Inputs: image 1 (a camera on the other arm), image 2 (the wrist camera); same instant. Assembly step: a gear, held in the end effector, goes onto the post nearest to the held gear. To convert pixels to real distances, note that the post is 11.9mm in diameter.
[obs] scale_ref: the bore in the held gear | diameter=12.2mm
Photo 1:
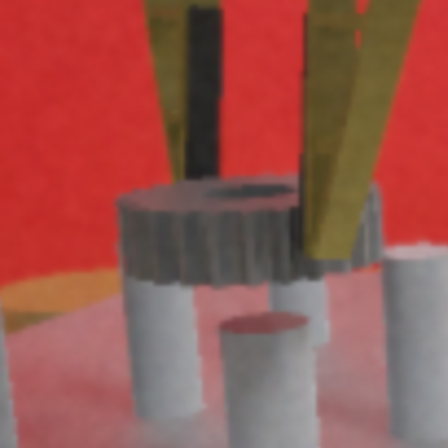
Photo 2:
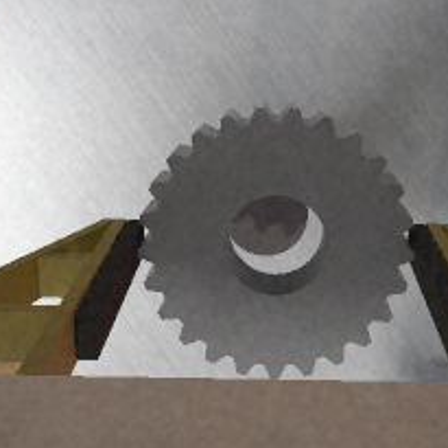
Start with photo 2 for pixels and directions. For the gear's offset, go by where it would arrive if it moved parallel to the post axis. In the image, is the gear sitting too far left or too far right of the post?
Right
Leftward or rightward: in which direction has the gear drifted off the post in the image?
Rightward
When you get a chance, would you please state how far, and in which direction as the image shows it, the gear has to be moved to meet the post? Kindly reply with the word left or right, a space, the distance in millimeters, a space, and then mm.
left 1.4 mm
